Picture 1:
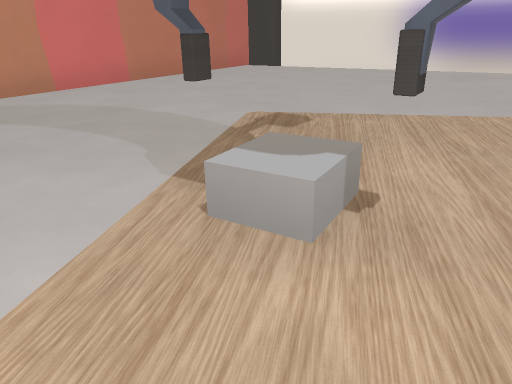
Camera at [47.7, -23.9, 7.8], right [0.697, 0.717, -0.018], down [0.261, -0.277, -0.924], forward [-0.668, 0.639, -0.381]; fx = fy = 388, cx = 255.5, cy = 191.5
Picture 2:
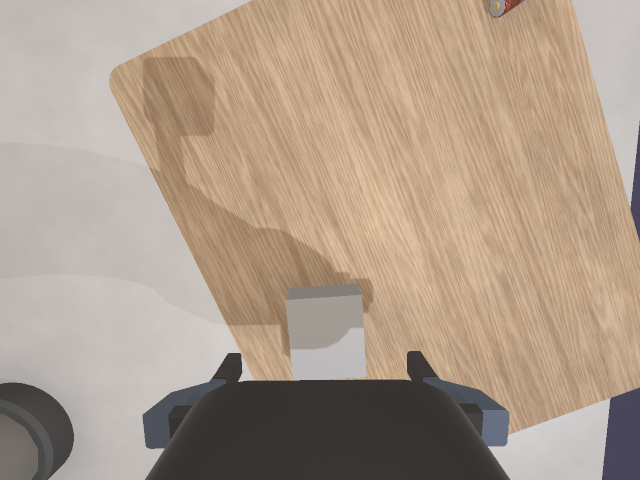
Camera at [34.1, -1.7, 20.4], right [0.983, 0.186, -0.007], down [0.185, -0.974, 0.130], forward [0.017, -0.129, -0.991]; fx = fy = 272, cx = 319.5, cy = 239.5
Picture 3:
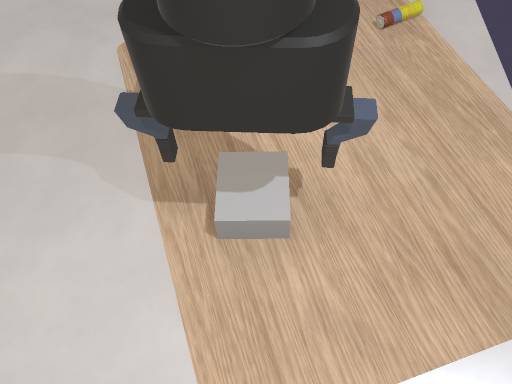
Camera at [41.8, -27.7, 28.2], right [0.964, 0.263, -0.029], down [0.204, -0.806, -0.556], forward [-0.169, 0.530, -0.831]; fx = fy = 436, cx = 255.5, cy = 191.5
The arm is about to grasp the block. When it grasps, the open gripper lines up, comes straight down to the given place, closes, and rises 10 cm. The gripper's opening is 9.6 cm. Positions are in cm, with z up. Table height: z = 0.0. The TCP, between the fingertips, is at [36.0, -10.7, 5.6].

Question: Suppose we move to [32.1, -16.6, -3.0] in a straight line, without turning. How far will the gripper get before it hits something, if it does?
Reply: About 4.2 cm
